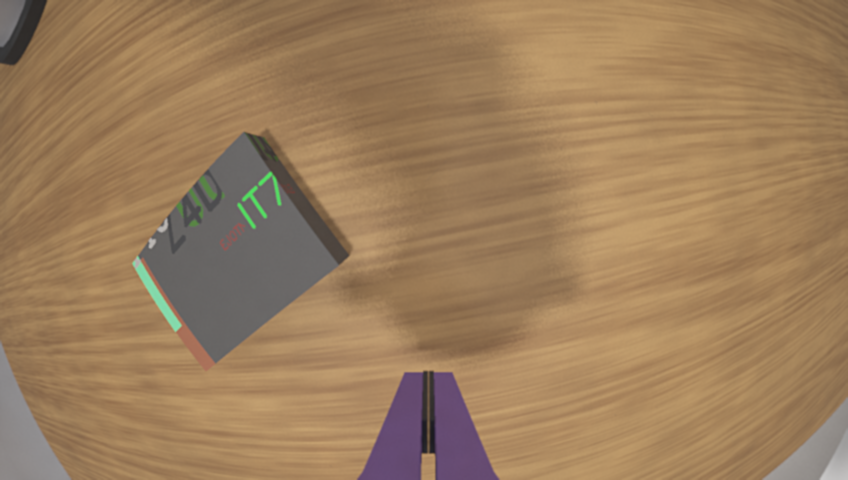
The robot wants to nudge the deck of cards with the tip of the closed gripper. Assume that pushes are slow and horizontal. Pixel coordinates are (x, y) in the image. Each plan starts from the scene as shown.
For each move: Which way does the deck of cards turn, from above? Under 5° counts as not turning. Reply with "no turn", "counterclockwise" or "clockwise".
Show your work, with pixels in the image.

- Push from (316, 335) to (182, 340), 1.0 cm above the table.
Center of mass: (225, 260)
Looking along the push, its line passes 3.4 cm left of the center of mass.
Pushing on the left turns it clockwise.
Answer: clockwise

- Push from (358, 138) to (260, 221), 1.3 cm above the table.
Center of mass: (225, 260)
Looking along the push, its line passes 0.1 cm right of the center of mass.
That leaves almost no lever to turn it.
Answer: no turn

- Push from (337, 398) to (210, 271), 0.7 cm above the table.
Center of mass: (225, 260)
Looking along the push, its line passes 1.1 cm left of the center of mass.
Pushing on the left turns it clockwise.
Answer: clockwise

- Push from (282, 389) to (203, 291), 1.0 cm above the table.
Center of mass: (225, 260)
Looking along the push, its line passes 1.9 cm left of the center of mass.
Pushing on the left turns it clockwise.
Answer: clockwise

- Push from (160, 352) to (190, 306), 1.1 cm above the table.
Center of mass: (225, 260)
The line of the push goes through the center of mass.
That leaves almost no lever to turn it.
Answer: no turn
